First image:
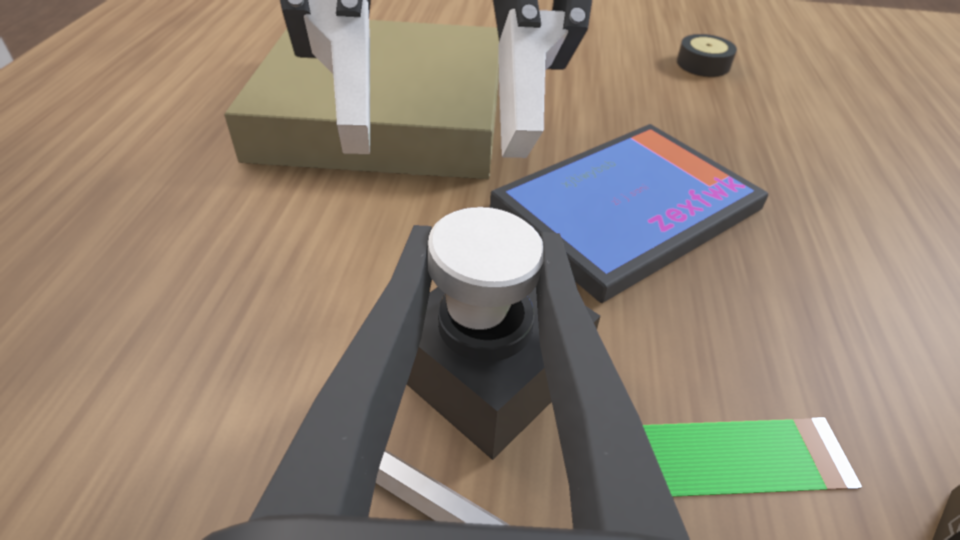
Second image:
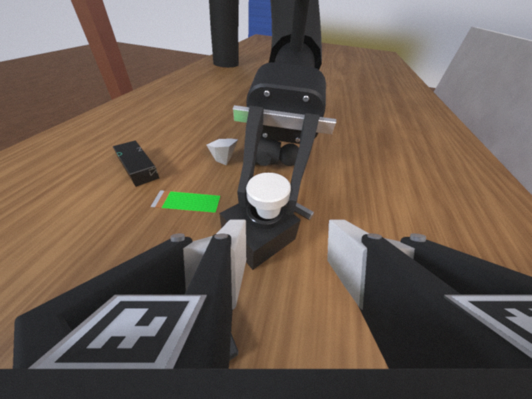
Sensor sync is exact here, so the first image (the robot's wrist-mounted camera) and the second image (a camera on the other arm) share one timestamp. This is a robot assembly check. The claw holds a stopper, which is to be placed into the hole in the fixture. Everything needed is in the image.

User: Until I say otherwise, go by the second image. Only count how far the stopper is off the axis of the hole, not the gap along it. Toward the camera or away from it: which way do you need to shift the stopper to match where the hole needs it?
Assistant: Away

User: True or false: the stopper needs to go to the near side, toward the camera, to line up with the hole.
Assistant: False

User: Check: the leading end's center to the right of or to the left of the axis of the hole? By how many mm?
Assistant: 2.7 mm right

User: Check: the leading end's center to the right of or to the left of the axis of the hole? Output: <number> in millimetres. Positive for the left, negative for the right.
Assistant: -2.7

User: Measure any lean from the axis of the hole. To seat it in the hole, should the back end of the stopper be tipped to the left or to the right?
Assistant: right

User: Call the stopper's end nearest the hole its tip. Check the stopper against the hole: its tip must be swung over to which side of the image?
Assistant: Left

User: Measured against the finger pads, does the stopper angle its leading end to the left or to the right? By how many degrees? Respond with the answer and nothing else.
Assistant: 5° right

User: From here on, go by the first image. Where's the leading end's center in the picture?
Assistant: (476, 306)

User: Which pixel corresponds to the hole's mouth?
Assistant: (486, 310)

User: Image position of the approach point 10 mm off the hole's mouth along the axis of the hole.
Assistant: (487, 285)

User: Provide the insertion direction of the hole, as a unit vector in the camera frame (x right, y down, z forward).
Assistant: [-0.03, 0.71, 0.70]

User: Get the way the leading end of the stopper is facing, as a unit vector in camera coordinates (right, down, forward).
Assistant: [-0.11, 0.71, 0.69]

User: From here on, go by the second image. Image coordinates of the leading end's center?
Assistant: (268, 210)

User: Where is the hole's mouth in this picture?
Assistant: (264, 209)

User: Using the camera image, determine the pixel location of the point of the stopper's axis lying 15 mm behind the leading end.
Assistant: (268, 195)

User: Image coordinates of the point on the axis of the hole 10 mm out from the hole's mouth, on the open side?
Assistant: (265, 200)

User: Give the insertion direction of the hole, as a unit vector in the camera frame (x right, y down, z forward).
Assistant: [-0.07, 0.71, 0.70]

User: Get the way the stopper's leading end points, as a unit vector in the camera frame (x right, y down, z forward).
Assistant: [0.01, 0.72, 0.70]

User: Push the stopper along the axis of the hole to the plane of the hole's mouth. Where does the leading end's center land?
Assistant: (268, 211)

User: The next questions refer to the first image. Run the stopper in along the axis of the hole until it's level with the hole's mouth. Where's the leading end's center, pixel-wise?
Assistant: (476, 308)

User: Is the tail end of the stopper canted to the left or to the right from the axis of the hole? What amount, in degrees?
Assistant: 5° right

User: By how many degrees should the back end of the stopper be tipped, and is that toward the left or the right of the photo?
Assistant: 5°, toward the left.

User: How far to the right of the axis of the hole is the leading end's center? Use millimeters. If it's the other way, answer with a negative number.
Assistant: -2.8
